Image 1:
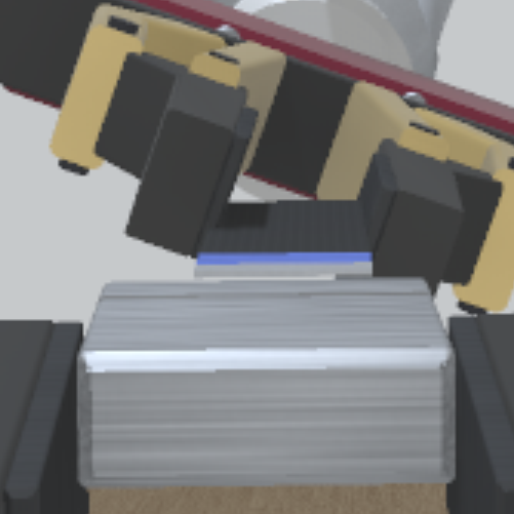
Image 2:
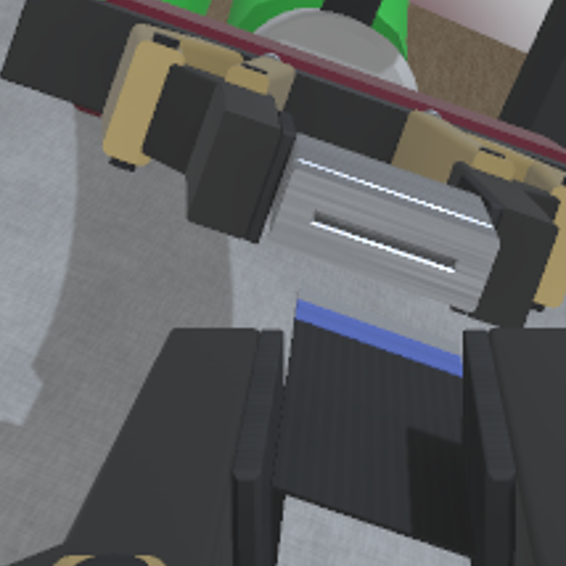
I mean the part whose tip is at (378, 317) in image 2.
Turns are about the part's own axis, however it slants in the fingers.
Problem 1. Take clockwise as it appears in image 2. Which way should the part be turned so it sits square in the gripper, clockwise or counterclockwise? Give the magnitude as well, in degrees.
20 degrees counterclockwise
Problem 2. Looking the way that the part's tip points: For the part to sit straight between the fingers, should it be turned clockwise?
No
